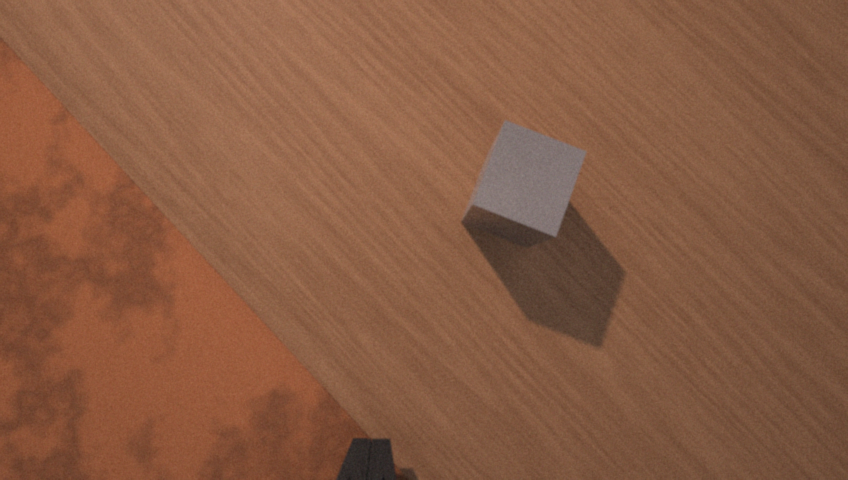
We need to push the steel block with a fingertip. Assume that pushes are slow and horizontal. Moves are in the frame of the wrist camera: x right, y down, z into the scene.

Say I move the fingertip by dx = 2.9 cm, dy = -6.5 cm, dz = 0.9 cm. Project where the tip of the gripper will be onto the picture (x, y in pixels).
(481, 196)

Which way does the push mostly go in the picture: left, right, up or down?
up

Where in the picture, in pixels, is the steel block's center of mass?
(517, 190)

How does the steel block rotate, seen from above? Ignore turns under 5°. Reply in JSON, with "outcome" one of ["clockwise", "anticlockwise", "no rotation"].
{"outcome": "clockwise"}
